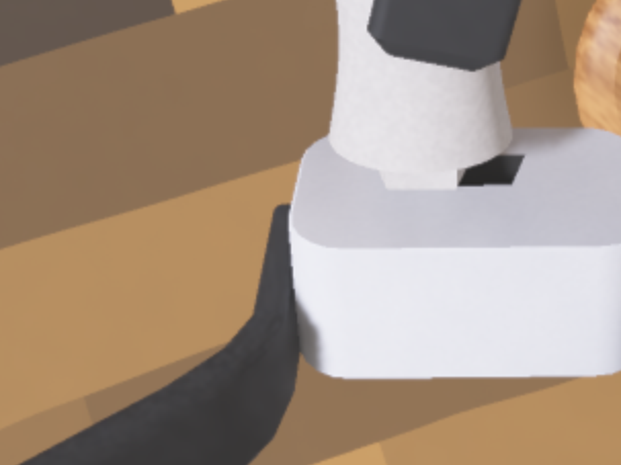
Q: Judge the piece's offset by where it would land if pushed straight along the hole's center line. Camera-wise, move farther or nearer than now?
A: Farther
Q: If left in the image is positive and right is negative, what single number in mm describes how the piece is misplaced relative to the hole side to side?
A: +5 mm
